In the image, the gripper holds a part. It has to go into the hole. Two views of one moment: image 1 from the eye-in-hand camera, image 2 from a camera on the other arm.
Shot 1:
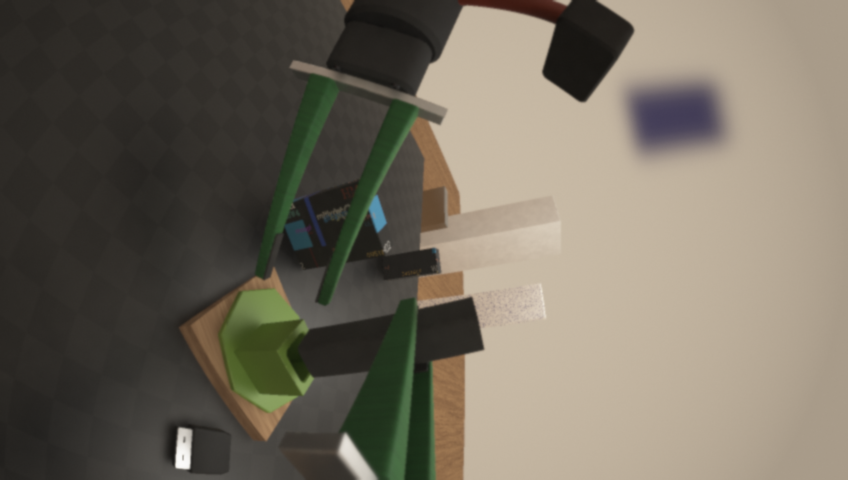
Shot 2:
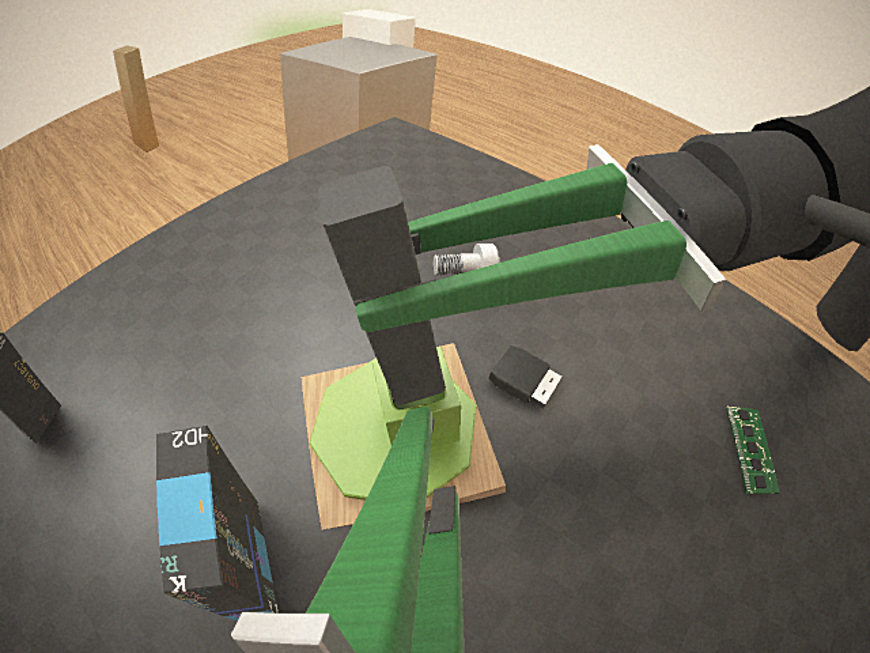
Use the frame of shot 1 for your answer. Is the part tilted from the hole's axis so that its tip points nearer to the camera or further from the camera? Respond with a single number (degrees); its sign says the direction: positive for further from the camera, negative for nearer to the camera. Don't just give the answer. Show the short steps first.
If it were straight, the part would be seen about 55° from end-on
It's seen about 61° from end-on
Its back end leans 61 - 55 = 6° further from the camera, so its tip points nearer to the camera
=> -6

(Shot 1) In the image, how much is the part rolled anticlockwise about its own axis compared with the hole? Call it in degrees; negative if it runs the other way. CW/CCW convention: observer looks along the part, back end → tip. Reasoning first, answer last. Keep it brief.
Across its tip, its midline runs from [303, 337] to [319, 367]
Matched to the hole, that would run from [303, 337] to [319, 367]
So it's rolled about 0°
=> 0

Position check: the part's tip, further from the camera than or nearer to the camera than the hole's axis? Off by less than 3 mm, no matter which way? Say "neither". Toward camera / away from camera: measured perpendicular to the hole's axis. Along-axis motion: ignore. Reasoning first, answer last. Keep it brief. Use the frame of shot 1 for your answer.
Shot 1: tip at [311, 353], hole at [303, 356]
Shot 2: tip at [415, 377], hole at [414, 382]
Let g be the gap along the axis, d the offset away from shot 1's camera, and s the offset downward in shot 1
s ≈ -2.2 mm
In shot 1 it looks 5.7 mm out along the axis: 0.8 g + 0.59 d = 5.7
In shot 2 it looks 0.6 mm across the axis (right is positive): -0.89 d + 0.45 s = 0.6
Solving: g = 8.4 mm, d = -1.8 mm
=> neither
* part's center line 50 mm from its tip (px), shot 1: [386, 341]
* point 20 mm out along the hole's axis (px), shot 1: [328, 355]
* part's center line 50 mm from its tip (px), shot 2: [393, 308]
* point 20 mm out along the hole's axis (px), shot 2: [411, 358]
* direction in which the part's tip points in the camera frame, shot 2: [0.14, 0.62, 0.77]
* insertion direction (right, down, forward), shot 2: [0.03, 0.64, 0.77]
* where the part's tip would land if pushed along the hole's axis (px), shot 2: [416, 387]
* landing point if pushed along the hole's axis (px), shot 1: [301, 353]
